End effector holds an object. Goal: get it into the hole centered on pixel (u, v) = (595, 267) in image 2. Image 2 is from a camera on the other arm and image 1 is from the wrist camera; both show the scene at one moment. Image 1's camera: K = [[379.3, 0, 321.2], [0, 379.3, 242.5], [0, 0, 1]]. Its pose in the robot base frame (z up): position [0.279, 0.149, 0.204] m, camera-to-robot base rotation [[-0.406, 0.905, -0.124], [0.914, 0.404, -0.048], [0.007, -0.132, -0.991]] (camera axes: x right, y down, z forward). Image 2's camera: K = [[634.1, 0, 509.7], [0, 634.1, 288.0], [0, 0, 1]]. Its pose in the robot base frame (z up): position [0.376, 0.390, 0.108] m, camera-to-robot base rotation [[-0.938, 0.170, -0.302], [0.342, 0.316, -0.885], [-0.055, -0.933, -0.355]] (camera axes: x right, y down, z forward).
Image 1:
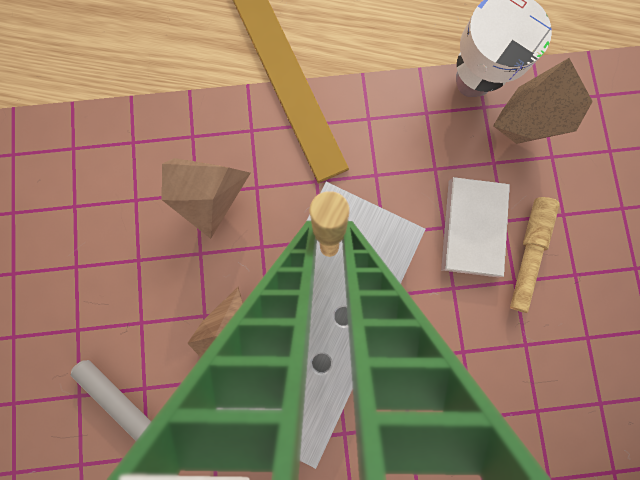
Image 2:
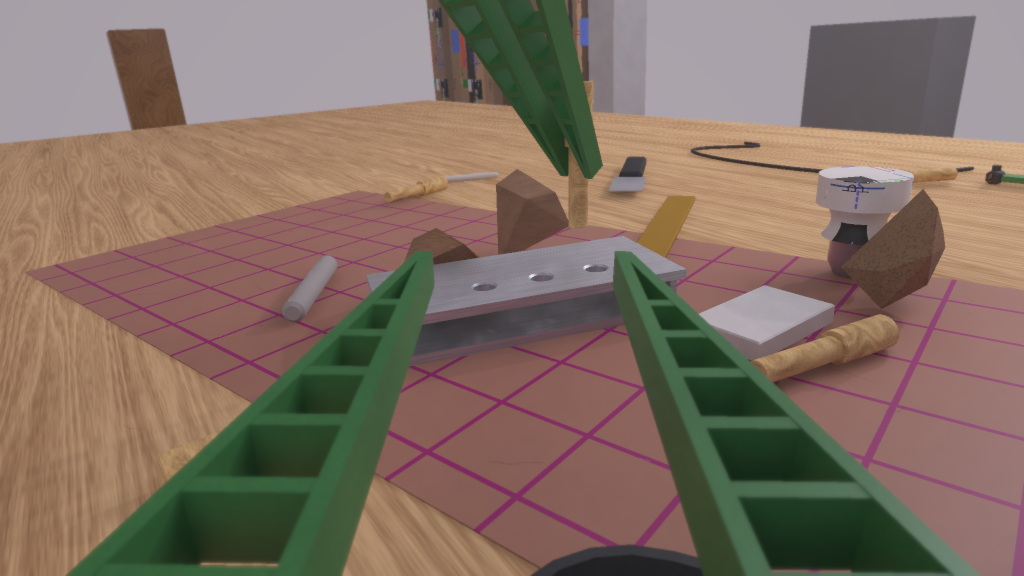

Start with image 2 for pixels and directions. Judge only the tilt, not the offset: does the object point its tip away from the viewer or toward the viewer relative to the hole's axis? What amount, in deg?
toward, 4°
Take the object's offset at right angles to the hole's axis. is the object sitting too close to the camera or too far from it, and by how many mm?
too far from the camera, 19 mm
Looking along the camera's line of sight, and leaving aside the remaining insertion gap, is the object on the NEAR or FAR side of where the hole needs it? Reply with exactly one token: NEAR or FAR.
FAR
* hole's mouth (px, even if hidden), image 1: (365, 270)
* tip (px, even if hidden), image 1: (329, 247)
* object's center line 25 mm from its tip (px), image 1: (329, 235)
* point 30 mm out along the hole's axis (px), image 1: (374, 266)
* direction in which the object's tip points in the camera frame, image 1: [0.02, 0.20, 0.98]
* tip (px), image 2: (578, 226)
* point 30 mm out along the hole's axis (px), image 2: (595, 197)
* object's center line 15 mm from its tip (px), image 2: (578, 192)
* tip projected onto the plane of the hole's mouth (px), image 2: (578, 254)
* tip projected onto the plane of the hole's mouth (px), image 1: (328, 250)
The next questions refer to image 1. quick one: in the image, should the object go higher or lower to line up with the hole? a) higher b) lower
b
